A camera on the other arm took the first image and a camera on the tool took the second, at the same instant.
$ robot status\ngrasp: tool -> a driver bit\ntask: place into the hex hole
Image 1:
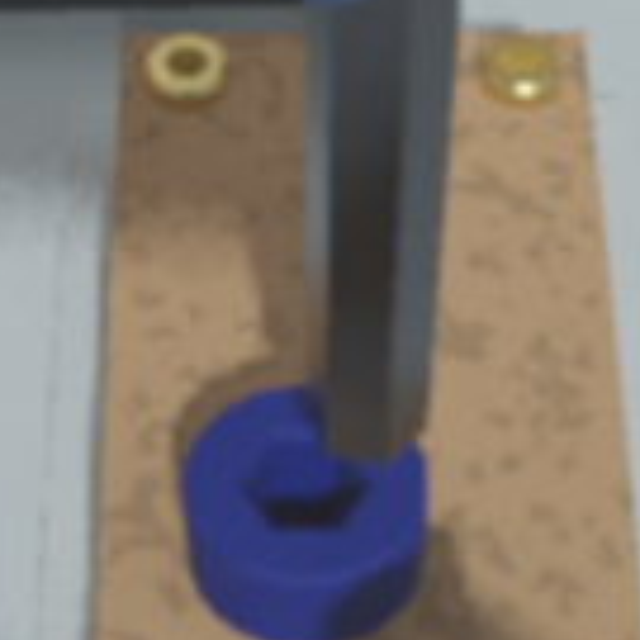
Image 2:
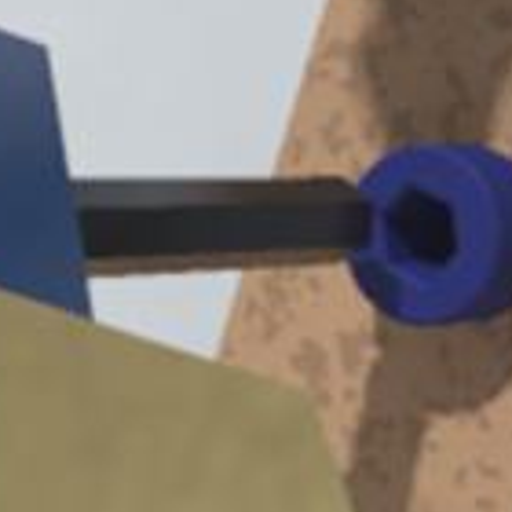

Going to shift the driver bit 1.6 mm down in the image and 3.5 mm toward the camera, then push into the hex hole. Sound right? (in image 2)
Not yet. Turn the driver bit 13° counterclockwise, as seen from its rear end. Then make that move, and slide it straight in.
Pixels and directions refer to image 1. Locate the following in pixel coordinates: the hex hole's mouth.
(305, 478)
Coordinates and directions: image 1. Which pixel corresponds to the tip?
(366, 422)
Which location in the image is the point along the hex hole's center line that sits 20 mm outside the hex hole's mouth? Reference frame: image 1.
(304, 265)
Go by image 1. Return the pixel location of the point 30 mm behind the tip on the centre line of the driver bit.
(381, 46)
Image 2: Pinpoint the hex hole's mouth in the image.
(416, 236)
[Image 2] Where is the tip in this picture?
(343, 220)
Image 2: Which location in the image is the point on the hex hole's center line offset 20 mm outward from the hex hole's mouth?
(276, 242)
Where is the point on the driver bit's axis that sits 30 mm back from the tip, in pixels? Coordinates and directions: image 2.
(112, 227)
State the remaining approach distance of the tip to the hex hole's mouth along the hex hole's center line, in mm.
5.8 mm
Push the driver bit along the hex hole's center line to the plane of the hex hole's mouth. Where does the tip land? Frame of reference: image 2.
(382, 219)
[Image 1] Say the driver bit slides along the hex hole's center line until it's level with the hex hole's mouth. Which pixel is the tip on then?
(364, 479)
